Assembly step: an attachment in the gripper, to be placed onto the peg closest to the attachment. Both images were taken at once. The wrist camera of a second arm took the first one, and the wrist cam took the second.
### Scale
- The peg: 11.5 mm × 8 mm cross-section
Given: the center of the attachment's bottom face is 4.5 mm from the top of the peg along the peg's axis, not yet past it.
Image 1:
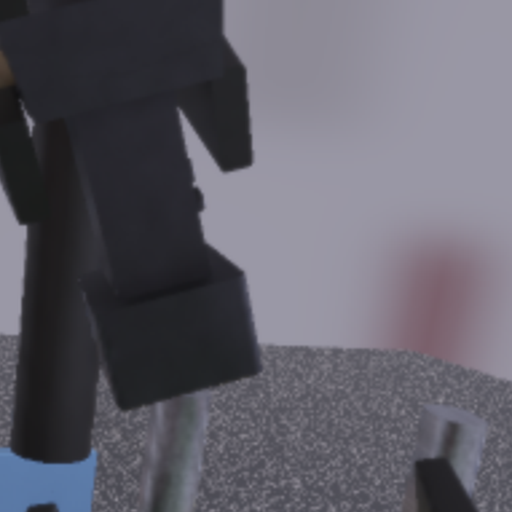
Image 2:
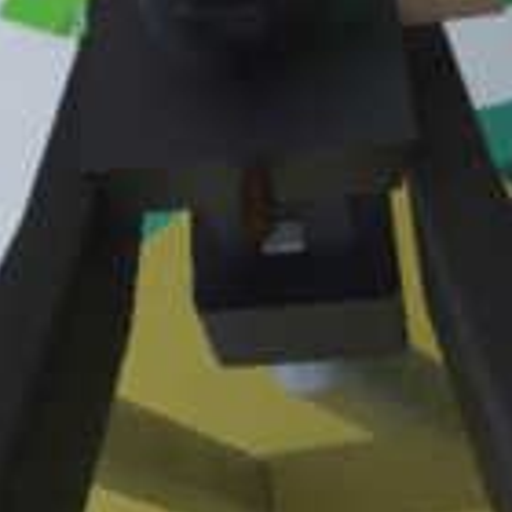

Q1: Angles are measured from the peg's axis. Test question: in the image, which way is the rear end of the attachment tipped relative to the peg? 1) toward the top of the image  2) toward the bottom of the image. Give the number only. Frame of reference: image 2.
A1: 1
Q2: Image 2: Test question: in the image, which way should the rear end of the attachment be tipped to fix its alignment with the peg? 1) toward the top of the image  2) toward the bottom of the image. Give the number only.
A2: 2
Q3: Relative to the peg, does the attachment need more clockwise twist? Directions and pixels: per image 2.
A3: Yes.
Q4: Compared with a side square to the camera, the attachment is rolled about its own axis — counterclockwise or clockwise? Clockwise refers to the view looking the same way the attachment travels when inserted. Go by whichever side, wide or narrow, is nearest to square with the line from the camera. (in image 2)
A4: Clockwise
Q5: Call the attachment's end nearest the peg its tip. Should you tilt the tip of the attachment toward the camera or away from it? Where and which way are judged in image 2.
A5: toward
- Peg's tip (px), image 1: (182, 387)
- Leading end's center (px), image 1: (175, 365)
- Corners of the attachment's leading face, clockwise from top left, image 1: (98, 359), (222, 325), (266, 373), (119, 414)
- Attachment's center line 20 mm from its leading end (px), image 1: (143, 225)
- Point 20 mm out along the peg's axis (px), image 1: (201, 251)
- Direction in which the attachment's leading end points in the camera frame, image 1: [0.22, 0.89, 0.39]
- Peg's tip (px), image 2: (304, 336)
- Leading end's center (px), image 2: (304, 256)
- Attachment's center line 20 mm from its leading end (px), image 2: (279, 158)
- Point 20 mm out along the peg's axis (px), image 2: (207, 279)
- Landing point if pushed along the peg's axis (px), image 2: (323, 269)
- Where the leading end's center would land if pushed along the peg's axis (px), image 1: (171, 396)
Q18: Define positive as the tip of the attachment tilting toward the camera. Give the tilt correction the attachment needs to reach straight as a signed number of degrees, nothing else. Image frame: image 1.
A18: 10
